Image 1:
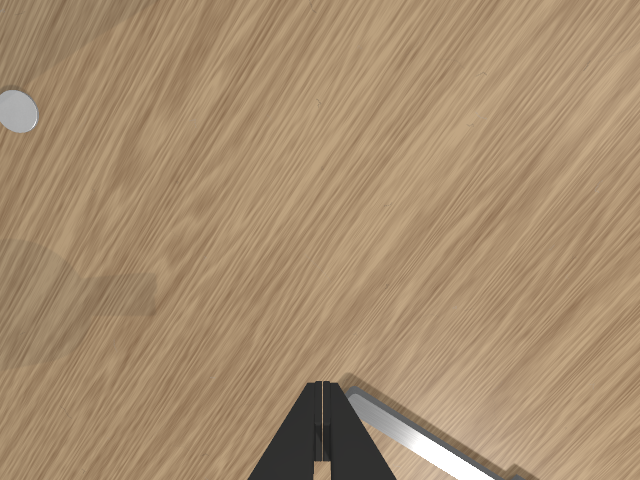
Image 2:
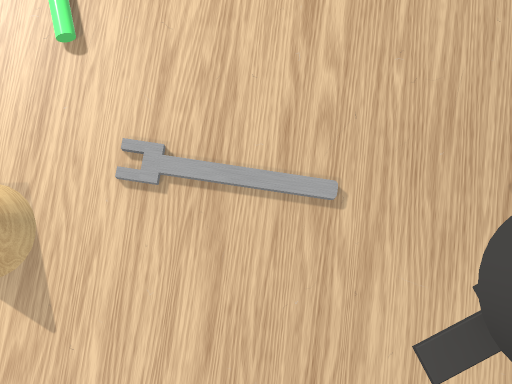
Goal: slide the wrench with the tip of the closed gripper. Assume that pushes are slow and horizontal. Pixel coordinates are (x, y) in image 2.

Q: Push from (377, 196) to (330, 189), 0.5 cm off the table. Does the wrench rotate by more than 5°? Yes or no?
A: No
